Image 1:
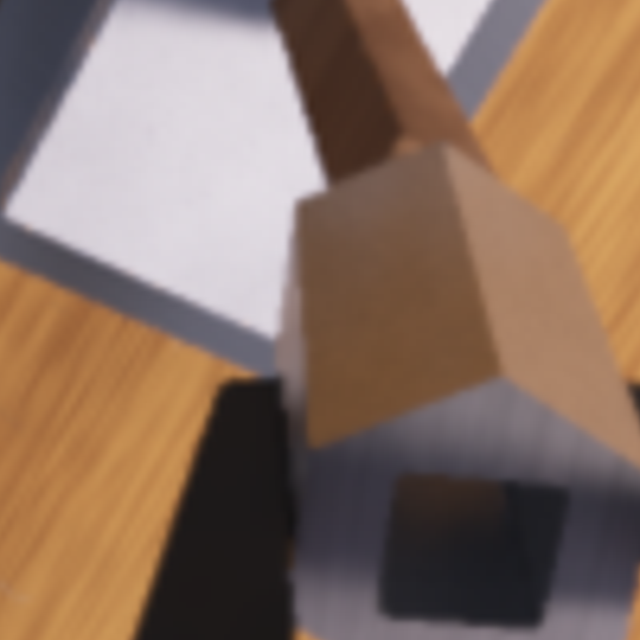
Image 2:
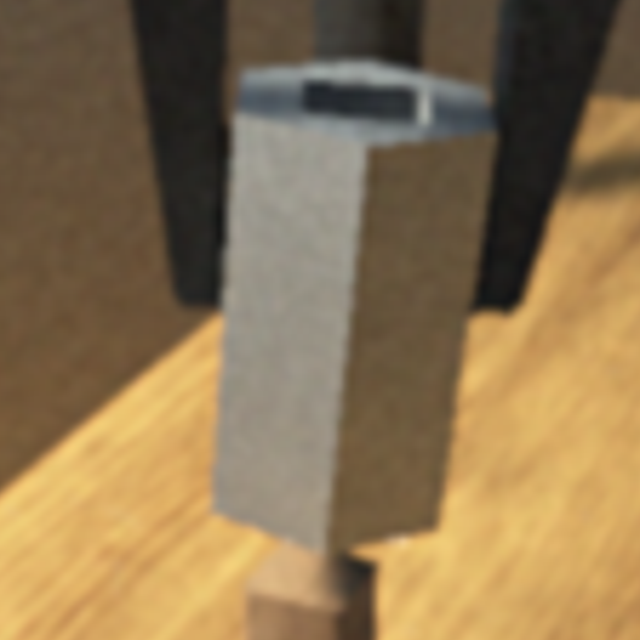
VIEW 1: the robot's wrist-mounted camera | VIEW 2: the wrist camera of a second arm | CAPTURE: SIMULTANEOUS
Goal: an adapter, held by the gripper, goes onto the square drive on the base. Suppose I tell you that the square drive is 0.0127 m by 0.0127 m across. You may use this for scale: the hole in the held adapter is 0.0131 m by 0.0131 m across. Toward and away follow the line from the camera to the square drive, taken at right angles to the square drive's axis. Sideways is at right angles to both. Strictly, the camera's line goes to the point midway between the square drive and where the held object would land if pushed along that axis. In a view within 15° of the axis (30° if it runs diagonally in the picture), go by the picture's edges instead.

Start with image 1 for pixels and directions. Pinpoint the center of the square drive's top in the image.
(422, 214)
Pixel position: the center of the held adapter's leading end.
(418, 283)
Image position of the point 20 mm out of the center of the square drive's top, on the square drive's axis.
(458, 301)
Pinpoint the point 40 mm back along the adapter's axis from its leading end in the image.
(461, 504)
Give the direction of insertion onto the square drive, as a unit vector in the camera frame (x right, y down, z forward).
[-0.09, -0.42, 0.91]
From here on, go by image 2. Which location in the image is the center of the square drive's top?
(311, 574)
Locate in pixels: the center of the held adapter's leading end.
(324, 493)
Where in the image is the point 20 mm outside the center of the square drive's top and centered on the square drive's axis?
(312, 424)
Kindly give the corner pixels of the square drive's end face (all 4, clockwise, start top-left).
(284, 539), (381, 560), (340, 612), (240, 588)
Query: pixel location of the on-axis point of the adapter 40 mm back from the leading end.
(358, 163)
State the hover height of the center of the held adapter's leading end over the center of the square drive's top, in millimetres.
9 mm
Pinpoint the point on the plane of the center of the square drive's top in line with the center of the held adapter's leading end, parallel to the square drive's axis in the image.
(323, 560)
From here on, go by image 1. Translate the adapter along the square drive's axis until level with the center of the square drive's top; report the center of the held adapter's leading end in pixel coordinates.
(403, 244)
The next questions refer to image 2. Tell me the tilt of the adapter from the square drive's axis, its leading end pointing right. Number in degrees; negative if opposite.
-4
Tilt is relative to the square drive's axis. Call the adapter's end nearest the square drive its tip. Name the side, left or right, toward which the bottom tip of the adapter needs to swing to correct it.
right
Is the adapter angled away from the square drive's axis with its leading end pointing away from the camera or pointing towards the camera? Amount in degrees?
towards, 1°
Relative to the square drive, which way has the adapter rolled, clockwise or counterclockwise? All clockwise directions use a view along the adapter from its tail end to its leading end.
counterclockwise
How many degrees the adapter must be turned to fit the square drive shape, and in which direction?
23° clockwise
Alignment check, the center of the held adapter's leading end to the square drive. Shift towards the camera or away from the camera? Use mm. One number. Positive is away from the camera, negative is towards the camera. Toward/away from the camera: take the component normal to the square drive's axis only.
-3
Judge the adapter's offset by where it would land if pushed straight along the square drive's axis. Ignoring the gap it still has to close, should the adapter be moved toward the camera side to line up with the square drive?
Yes
